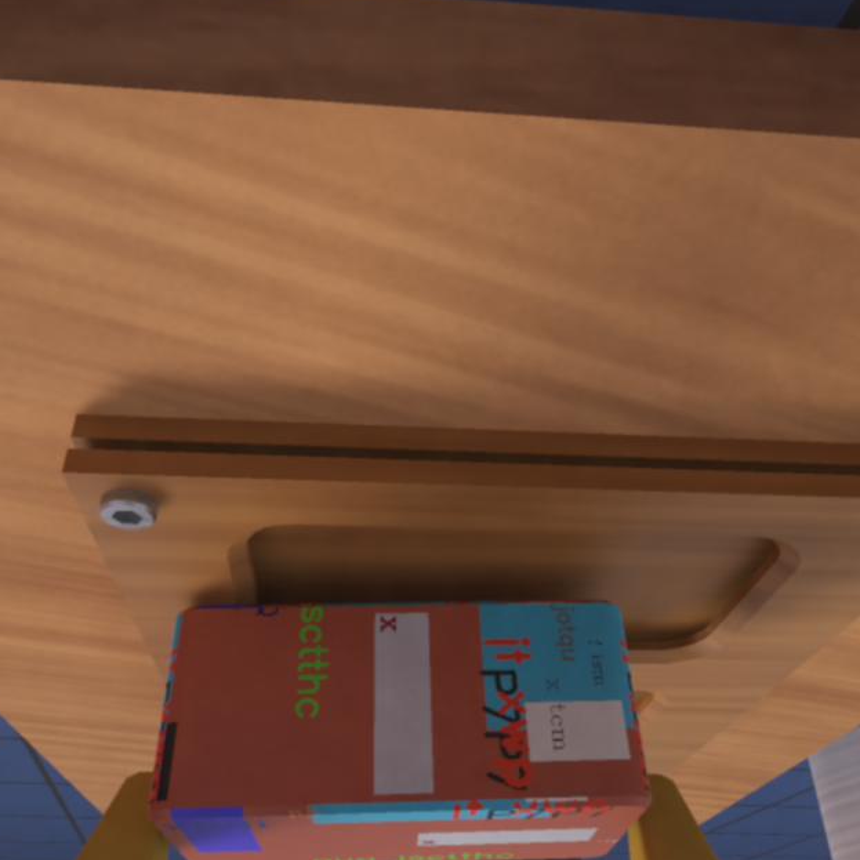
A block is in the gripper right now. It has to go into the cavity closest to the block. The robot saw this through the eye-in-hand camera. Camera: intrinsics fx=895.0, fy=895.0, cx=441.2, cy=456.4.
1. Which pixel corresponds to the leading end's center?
[400, 646]

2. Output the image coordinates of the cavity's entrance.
[504, 605]

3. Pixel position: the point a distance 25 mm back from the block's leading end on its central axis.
[402, 836]

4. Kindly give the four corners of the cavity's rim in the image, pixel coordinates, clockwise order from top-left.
[239, 531], [802, 546], [697, 660], [263, 653]

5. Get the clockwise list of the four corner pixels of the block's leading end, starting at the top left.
[180, 606], [616, 599], [580, 679], [216, 686]

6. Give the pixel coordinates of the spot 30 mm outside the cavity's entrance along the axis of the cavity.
[519, 855]

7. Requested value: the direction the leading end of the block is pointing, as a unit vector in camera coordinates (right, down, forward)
[-0.04, -0.82, 0.57]

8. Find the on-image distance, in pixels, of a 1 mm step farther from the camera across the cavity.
3.2

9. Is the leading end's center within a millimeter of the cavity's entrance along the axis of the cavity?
yes

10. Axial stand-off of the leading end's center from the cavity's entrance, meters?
0.001 m

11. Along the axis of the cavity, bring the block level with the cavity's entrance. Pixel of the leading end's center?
[400, 639]

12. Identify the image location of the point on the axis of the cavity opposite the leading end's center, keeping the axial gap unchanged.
[504, 612]

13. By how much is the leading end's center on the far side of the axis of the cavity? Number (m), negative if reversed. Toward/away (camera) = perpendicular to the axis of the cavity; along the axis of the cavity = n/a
0.011

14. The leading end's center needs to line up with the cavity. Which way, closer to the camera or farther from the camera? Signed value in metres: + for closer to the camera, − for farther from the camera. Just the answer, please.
0.011

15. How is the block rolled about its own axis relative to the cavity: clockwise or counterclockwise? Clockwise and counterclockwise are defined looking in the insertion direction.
counterclockwise

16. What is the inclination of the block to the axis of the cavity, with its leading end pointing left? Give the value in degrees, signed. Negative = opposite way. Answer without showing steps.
1

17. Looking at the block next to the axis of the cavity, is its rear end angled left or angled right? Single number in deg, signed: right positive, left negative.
1

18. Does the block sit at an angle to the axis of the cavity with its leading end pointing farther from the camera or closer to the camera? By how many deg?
farther, 2°
